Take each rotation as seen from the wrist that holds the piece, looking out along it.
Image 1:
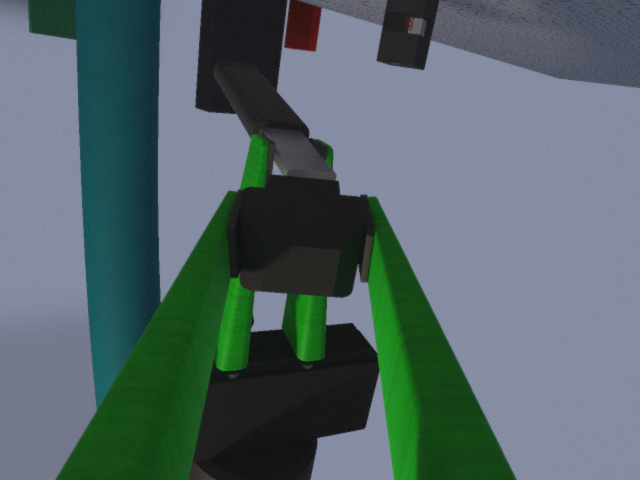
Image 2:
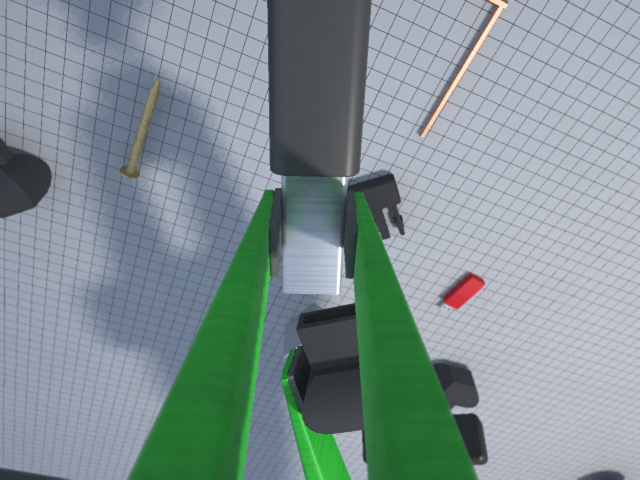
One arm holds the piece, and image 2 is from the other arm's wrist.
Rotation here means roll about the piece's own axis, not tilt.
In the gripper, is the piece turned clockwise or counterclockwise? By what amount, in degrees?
3° clockwise
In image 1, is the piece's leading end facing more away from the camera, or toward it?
away
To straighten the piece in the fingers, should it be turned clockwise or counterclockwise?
counterclockwise
